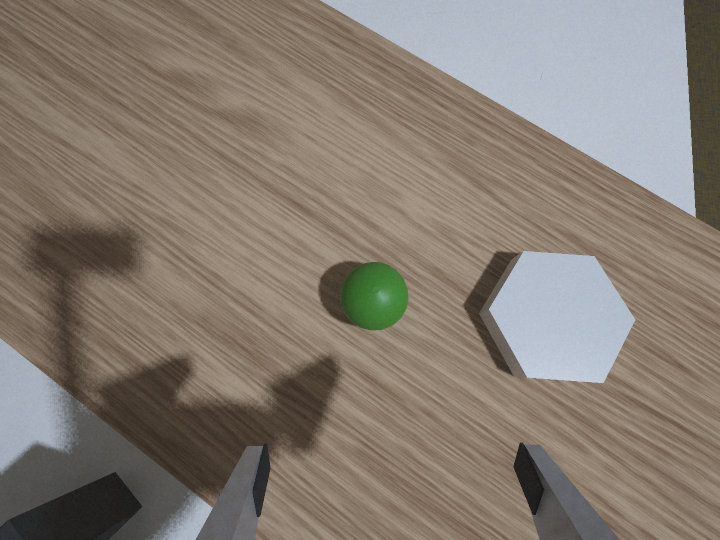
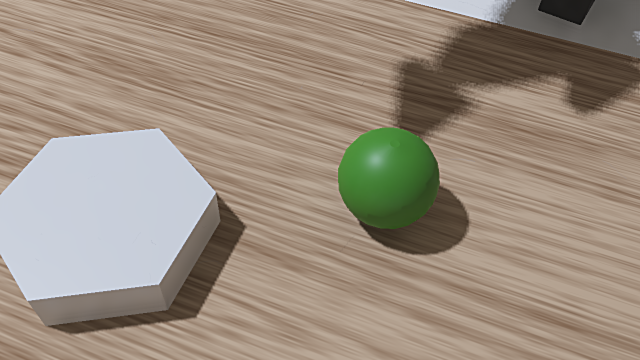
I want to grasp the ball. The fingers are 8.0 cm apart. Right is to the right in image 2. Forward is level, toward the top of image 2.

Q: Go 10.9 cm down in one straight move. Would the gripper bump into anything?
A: No
